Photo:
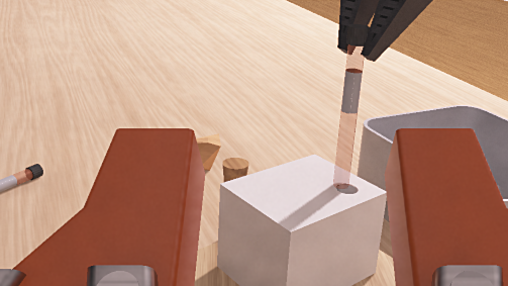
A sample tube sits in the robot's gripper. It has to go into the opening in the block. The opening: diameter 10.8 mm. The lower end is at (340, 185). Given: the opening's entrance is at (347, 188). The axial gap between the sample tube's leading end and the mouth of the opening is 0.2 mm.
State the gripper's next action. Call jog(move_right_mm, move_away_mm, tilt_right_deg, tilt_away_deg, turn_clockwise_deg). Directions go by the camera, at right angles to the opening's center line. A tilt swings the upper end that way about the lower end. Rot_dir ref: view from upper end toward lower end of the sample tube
jog(3.5, -2.2, 0, 0, 0)
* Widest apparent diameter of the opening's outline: 21 px
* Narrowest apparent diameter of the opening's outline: 10 px
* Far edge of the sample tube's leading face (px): (341, 182)
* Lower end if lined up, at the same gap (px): (347, 188)
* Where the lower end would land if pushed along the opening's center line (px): (340, 186)
